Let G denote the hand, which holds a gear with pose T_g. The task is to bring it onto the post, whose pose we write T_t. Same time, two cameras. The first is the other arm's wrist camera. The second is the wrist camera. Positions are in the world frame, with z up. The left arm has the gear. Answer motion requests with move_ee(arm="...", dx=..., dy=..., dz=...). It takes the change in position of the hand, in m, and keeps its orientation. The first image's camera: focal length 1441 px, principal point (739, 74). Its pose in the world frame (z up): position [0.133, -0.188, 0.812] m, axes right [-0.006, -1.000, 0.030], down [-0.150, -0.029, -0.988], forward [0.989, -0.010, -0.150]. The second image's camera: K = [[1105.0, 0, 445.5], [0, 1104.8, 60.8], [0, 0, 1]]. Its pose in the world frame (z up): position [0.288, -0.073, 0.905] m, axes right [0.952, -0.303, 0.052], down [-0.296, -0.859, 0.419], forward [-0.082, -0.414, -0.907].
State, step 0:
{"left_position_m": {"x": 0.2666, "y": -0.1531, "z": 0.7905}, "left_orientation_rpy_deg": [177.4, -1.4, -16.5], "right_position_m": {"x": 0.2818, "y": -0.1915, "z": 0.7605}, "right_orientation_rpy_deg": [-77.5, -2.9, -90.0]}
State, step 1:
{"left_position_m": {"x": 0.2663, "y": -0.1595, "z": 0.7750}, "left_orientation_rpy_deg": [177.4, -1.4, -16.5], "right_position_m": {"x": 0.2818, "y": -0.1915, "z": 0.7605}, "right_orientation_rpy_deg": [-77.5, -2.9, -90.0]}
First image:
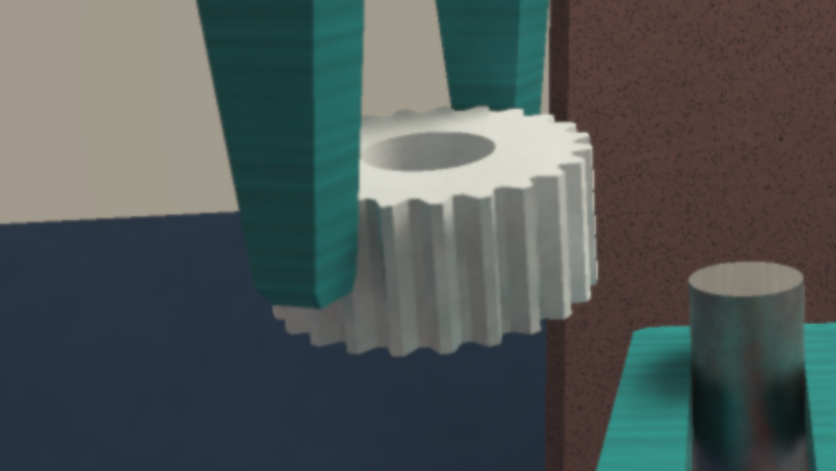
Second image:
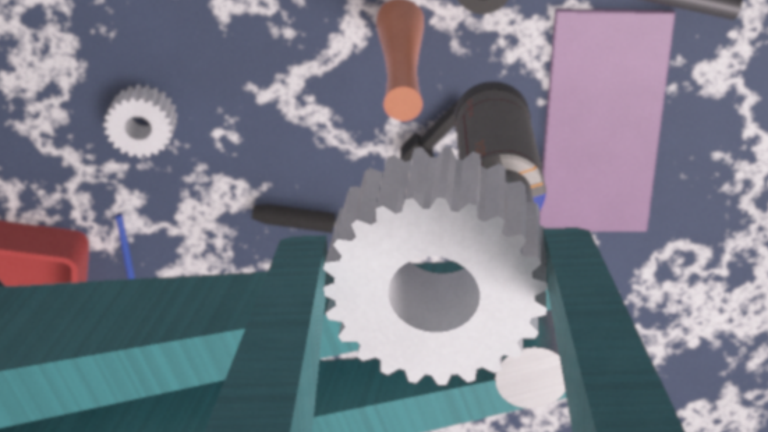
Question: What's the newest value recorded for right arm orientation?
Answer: [-77.5, -2.9, -90.0]
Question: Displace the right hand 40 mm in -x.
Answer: move_ee(arm="right", dx=-0.0400, dy=0.0000, dz=0.0000)
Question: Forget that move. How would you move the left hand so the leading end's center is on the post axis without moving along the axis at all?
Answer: move_ee(arm="left", dx=0.0056, dy=-0.0294, dz=0.0016)
